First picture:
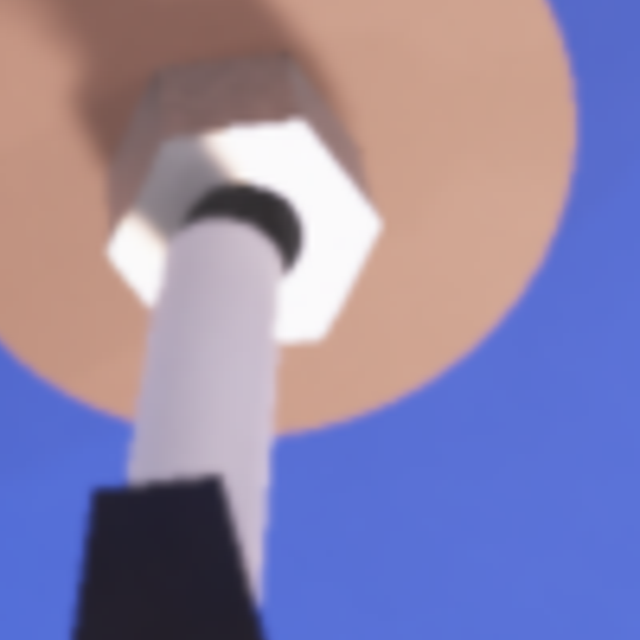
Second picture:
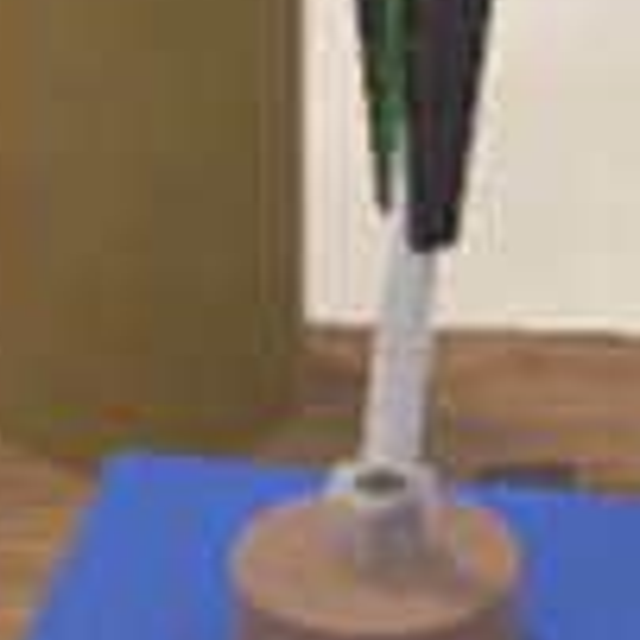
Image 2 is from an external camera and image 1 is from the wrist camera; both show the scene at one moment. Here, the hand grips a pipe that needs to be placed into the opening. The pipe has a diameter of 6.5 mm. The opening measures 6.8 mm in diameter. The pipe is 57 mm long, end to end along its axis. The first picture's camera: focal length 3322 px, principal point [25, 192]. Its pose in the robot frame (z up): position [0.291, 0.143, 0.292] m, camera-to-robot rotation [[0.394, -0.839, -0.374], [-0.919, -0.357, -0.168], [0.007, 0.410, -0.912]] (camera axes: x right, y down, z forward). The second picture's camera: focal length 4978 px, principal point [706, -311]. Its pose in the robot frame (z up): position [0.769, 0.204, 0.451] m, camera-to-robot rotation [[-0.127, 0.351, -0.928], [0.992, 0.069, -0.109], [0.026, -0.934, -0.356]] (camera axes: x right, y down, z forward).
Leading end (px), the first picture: [220, 275]
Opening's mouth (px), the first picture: [244, 238]
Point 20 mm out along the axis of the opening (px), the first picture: [272, 417]
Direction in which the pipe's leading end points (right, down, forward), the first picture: [0.11, -0.47, 0.88]
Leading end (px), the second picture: [391, 452]
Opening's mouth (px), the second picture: [380, 482]
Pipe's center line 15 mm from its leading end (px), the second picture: [403, 342]
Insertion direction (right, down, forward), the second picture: [-0.03, 0.93, 0.36]
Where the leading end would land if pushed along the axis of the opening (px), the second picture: [391, 480]
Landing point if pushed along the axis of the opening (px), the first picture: [216, 243]
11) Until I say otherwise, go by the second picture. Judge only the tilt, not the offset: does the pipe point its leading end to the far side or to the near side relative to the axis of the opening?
Near side
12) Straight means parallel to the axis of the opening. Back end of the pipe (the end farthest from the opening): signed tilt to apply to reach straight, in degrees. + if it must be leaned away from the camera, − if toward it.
-5°
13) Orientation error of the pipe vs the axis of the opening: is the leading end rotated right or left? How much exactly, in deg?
6° left
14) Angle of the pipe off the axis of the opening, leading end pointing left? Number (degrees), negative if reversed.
+6
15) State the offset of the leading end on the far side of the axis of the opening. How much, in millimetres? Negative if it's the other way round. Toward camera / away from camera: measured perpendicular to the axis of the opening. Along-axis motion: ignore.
+1
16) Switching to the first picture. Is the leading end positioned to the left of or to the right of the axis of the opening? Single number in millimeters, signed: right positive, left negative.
-2
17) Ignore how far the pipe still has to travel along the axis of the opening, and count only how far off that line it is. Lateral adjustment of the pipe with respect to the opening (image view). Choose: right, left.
Right
